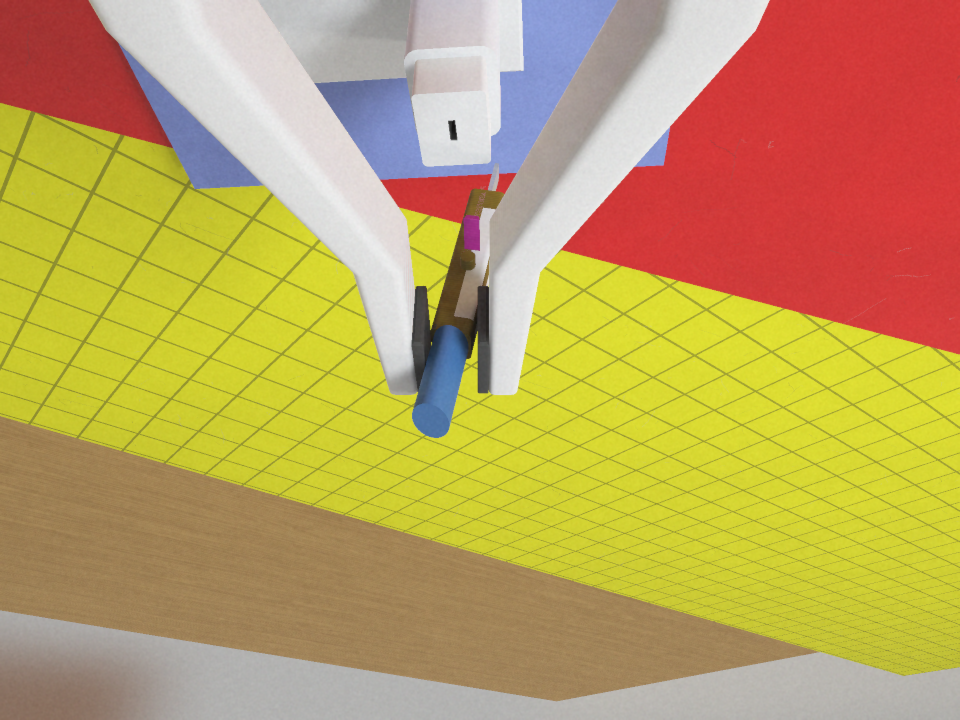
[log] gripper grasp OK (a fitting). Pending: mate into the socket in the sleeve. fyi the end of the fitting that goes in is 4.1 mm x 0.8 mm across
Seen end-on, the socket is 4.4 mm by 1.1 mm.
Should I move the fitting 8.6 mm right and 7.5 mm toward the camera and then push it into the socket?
No. That move goes the wrong way. Tilt the fitting's back end 10.6 degrees right, pivoting on its leading end. Turn it 4.1 degrees counterclockwise, as seen from its back end. Shift the fitting 8.6 mm left and 7.5 mm toward the camera. Then push it straight in.
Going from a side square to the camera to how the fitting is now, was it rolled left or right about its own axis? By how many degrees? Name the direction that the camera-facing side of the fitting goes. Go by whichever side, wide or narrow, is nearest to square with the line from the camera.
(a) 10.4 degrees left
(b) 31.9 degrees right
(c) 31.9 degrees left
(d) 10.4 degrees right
a
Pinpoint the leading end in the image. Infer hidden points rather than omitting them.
(496, 171)
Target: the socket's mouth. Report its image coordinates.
(452, 130)
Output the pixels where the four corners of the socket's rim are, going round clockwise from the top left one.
(448, 121), (454, 120), (456, 139), (451, 140)
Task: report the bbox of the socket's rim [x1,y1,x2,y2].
[448, 120, 456, 140]
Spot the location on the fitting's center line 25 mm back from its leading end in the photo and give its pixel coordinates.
(471, 266)
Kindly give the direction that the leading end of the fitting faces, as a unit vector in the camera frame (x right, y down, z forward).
[0.19, -0.81, 0.55]
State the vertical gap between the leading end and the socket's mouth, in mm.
2.3
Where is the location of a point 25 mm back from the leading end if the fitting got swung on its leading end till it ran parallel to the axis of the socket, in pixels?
(497, 268)
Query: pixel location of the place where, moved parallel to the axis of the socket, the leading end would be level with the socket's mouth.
(496, 162)
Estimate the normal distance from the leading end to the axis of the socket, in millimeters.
11.4
